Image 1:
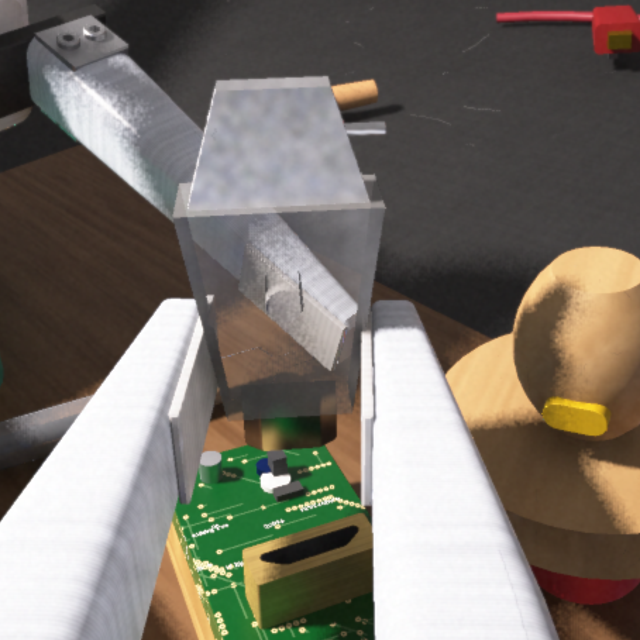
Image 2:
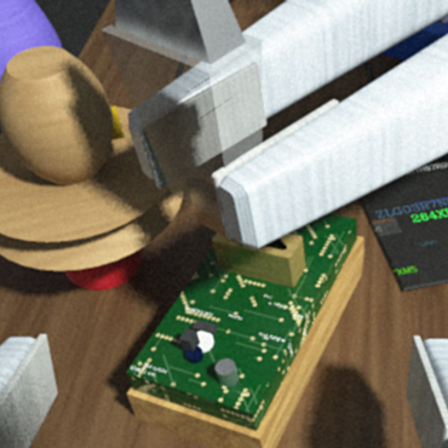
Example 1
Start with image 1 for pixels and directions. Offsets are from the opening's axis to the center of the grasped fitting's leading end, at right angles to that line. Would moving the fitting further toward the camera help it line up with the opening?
Yes

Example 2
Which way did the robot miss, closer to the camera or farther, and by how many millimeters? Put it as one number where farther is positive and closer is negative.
+11.0 mm

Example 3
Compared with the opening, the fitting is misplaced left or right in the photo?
Left

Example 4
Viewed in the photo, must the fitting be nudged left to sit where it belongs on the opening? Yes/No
No

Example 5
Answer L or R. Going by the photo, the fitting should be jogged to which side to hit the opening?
R

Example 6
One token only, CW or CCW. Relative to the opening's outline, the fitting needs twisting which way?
CCW

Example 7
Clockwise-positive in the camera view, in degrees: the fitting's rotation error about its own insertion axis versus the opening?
18°
